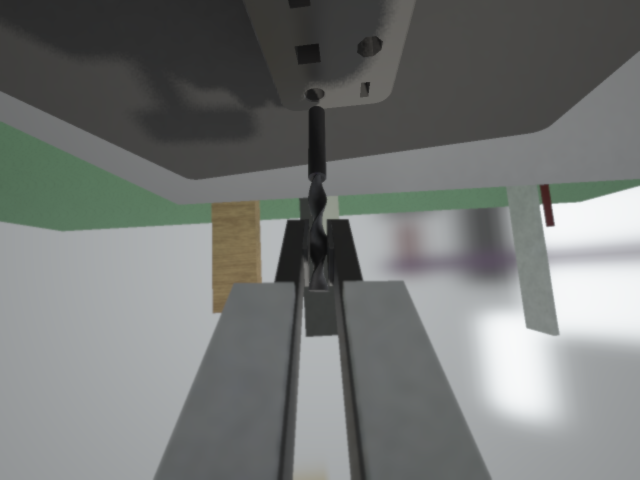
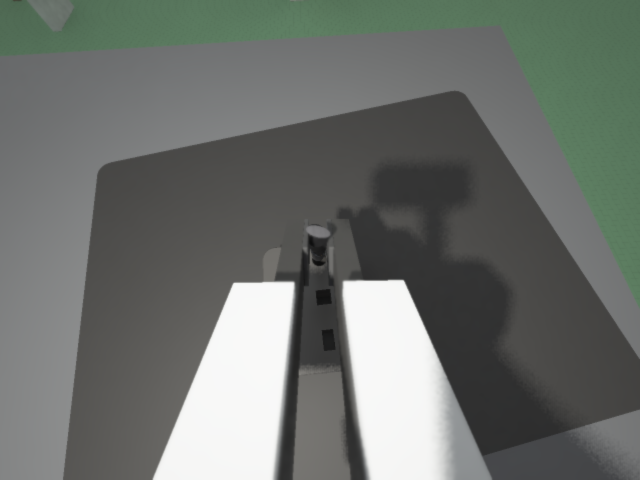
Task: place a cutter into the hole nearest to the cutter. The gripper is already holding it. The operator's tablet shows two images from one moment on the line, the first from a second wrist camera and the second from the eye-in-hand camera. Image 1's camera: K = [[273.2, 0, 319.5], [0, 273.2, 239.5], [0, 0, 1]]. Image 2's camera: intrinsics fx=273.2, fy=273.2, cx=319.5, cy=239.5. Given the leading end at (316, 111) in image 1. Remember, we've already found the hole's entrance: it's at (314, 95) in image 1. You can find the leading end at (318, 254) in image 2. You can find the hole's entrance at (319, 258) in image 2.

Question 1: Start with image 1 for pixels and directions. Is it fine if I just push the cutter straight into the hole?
No. Swing the cutter's back end 15.7 degrees away from the camera, pivoting on its leading end. Then push it straight in.
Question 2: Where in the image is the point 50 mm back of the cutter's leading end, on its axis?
(317, 177)
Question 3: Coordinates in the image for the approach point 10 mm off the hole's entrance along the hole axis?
(315, 109)
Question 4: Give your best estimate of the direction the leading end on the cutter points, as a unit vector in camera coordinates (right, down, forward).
[-0.01, -0.92, 0.38]
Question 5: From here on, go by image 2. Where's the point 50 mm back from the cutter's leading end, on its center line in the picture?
(318, 248)
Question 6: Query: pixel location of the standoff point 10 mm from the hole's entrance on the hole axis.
(318, 254)
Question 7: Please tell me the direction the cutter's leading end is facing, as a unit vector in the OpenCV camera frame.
[-0.01, 0.14, 0.99]
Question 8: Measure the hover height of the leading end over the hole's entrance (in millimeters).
11 mm
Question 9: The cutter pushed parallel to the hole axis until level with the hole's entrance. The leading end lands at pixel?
(318, 259)
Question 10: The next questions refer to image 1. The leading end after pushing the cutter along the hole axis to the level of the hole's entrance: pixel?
(315, 94)
